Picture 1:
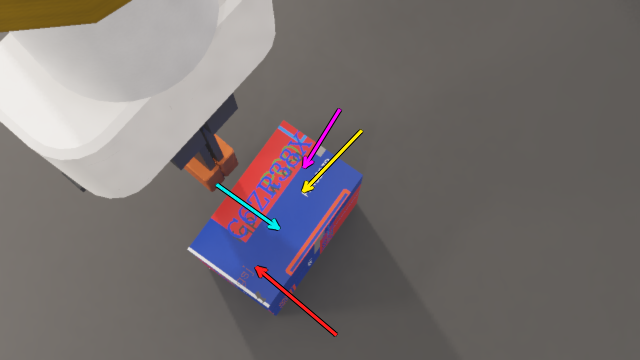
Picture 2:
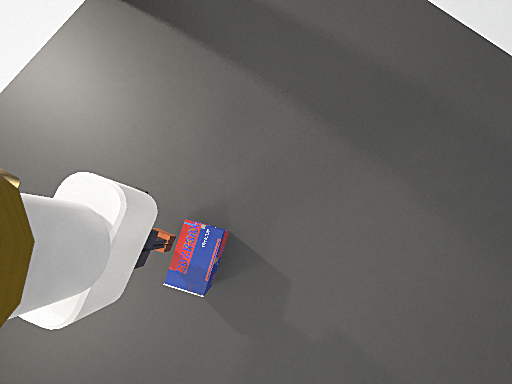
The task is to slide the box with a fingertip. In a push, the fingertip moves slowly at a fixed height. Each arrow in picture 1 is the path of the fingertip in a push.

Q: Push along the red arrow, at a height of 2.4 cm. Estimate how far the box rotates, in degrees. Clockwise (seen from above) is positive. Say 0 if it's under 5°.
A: 34
